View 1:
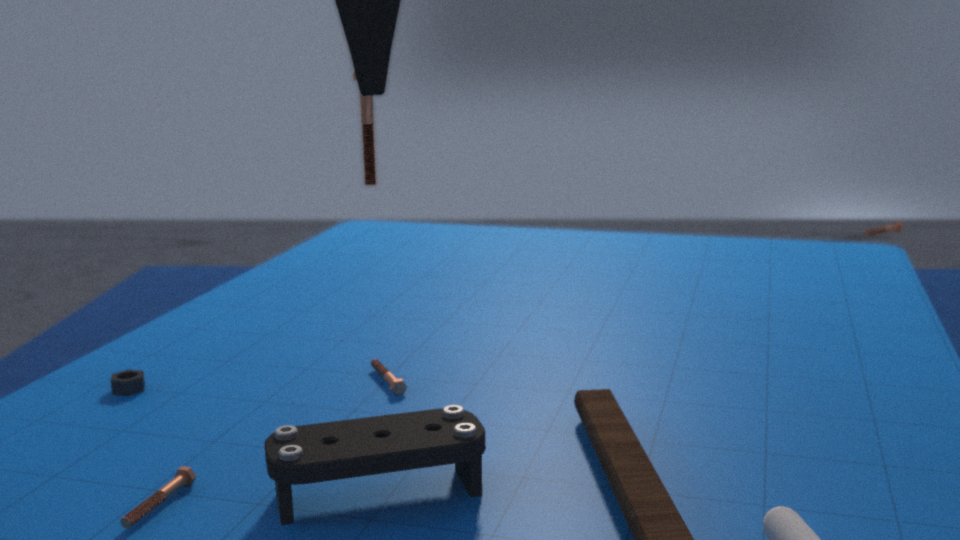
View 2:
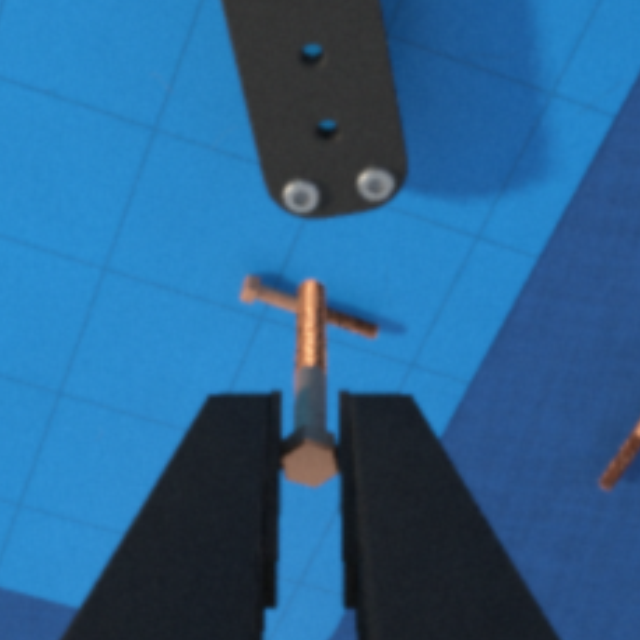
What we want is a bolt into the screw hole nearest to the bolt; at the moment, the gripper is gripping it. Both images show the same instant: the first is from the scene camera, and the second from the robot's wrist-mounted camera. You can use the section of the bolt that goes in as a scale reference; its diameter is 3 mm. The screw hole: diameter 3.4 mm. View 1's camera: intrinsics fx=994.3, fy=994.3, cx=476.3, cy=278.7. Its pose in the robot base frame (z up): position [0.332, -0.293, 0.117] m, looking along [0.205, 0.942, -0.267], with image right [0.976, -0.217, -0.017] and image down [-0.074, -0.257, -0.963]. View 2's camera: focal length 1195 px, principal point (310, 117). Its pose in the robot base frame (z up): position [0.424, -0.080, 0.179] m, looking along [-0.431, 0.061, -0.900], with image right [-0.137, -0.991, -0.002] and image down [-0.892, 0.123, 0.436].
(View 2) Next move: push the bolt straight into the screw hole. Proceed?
Yes. It's lined up and straight, so guide it straight in.
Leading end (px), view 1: (370, 184)
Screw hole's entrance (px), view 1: (382, 433)
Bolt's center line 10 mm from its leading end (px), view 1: (368, 140)
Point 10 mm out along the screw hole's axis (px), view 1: (380, 395)
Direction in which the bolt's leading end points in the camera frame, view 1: [0.02, 0.96, 0.26]
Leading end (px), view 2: (311, 291)
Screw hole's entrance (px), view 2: (312, 56)
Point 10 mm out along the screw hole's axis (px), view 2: (312, 84)
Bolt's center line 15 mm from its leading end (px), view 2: (310, 385)
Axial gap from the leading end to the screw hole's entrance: 61.1 mm
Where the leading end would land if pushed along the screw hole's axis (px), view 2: (311, 56)
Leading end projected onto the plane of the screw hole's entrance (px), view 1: (382, 433)
